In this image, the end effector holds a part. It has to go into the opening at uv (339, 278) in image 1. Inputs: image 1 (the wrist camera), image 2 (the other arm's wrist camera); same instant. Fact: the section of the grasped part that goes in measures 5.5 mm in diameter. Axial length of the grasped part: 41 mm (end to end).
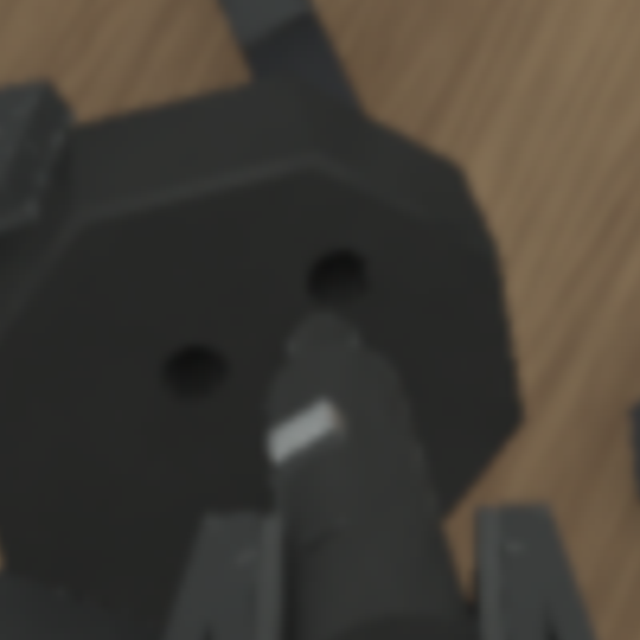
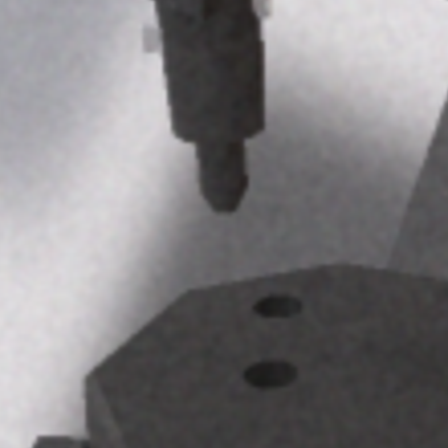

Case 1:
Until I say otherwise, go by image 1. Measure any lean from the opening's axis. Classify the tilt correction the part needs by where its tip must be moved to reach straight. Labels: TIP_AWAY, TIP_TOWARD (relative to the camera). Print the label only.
TIP_TOWARD
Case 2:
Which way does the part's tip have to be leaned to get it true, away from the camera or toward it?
Toward
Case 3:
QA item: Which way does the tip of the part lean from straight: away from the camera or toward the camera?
The tip leans 2° away from the camera.
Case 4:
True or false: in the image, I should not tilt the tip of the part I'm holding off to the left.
False
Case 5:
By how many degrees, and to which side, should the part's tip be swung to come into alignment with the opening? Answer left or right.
3 degrees, left
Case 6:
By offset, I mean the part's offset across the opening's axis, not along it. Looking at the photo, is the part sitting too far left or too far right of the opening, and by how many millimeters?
Too far left, 2.8 mm
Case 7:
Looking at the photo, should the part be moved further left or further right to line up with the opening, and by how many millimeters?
Further right, 2.8 mm
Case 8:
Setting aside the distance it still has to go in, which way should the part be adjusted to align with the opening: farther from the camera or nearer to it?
Farther
